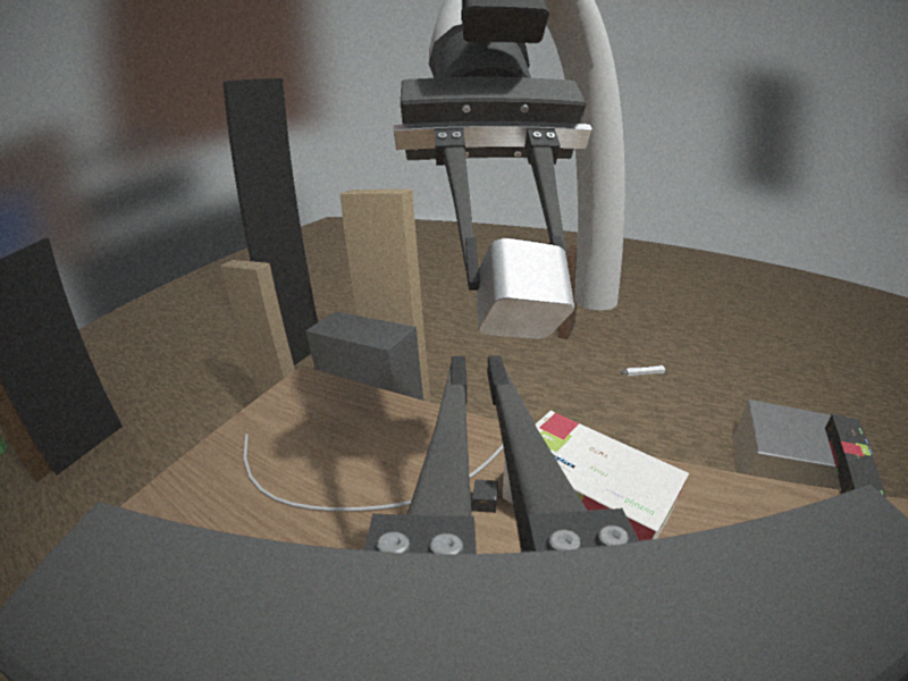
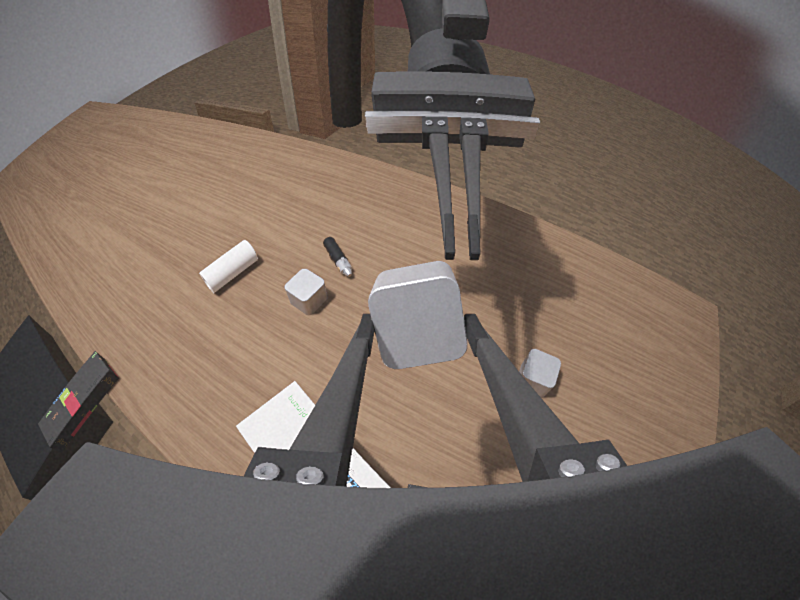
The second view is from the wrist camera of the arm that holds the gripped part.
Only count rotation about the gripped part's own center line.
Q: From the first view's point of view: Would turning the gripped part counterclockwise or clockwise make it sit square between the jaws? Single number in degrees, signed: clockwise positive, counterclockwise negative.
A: -12
